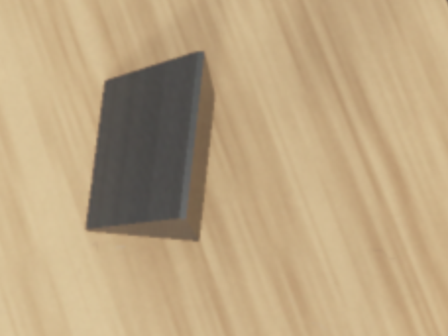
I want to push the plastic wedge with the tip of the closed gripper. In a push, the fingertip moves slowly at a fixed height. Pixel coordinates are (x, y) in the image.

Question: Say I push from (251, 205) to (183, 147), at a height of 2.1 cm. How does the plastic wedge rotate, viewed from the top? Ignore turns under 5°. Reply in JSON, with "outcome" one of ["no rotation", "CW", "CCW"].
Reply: {"outcome": "no rotation"}
